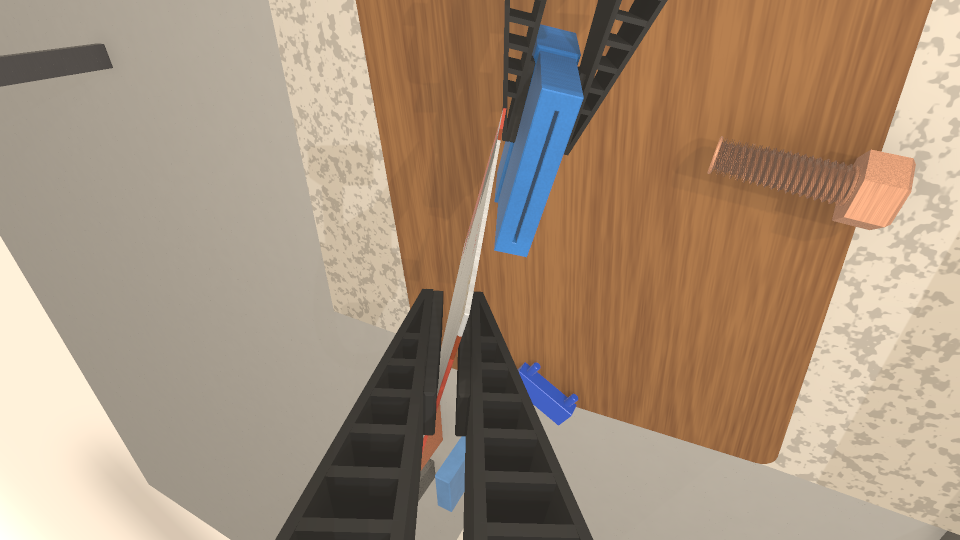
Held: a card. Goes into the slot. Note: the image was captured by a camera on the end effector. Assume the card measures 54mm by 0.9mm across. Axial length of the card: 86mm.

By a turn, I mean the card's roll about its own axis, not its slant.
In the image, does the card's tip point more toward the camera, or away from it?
Away

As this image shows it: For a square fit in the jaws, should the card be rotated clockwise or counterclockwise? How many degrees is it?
Counterclockwise, 9°

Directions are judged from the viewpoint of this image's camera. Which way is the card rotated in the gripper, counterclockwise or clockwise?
Clockwise

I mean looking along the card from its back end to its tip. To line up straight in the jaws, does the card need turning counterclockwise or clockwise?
Counterclockwise

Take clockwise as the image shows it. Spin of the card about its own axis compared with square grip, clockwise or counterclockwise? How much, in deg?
Clockwise, 9°
